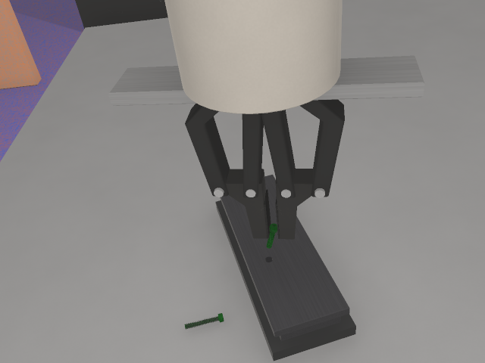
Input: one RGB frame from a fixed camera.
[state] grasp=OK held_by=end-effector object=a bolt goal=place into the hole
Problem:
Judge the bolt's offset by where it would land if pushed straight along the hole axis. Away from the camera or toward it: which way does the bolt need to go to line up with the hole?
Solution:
toward
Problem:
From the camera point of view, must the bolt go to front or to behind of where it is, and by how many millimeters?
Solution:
To front, 2.0 mm
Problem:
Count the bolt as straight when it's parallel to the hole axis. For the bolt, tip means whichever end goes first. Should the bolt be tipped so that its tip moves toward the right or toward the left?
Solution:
Its tip should move toward the right.
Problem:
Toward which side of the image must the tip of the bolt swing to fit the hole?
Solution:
Right
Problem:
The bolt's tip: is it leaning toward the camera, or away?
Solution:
away
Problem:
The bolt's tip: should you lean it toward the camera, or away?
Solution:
toward
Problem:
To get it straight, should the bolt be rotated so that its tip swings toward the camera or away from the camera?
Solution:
Toward the camera
